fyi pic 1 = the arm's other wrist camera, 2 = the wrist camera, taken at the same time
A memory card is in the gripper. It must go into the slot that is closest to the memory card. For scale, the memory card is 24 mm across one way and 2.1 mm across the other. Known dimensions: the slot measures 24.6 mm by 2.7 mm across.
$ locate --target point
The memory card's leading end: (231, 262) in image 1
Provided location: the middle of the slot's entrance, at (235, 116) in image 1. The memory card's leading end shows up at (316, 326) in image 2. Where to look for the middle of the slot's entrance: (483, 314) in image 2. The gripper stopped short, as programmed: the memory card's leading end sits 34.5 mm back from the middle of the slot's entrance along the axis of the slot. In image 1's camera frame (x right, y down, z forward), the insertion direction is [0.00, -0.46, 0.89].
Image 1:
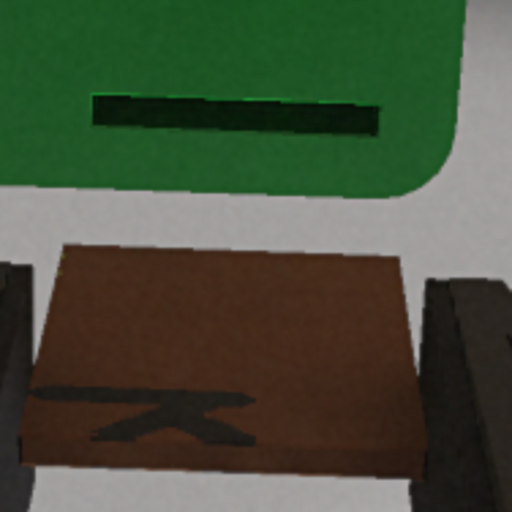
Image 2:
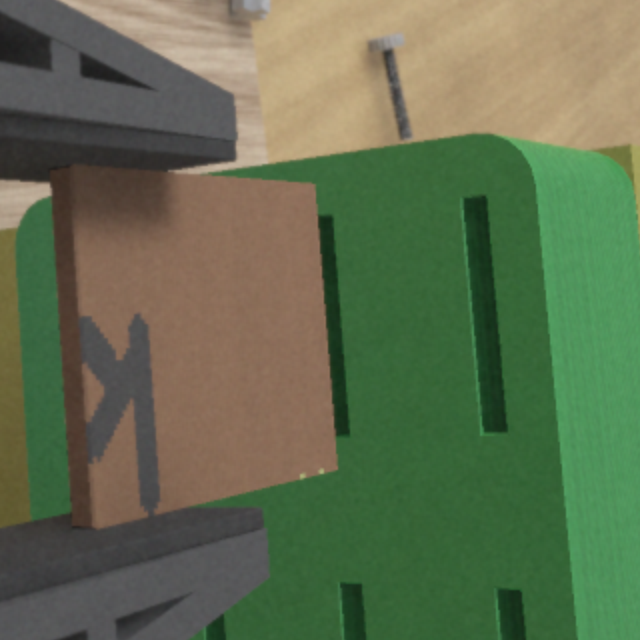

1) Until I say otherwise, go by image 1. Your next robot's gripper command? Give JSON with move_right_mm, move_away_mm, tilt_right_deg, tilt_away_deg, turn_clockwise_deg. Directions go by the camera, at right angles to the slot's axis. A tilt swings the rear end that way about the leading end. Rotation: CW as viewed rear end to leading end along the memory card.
{"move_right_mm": 0.0, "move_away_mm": -0.3, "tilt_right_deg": 0, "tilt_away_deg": 0, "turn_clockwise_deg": 0}
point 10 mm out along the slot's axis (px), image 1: (234, 152)
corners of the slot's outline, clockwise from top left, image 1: (92, 95), (379, 105), (377, 136), (91, 126)
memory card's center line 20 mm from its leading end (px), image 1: (226, 375)
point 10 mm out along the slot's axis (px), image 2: (441, 317)
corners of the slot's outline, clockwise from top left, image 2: (461, 198), (485, 195), (506, 433), (482, 433)
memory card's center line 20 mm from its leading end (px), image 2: (177, 337)
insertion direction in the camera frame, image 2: [0.55, 0.04, 0.83]
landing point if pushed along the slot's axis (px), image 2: (486, 313)
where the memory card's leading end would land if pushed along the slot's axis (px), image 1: (235, 119)
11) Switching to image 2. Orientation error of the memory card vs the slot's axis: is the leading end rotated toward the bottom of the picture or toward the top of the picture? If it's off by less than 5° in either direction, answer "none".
none
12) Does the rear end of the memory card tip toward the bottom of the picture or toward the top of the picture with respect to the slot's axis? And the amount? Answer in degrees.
0°
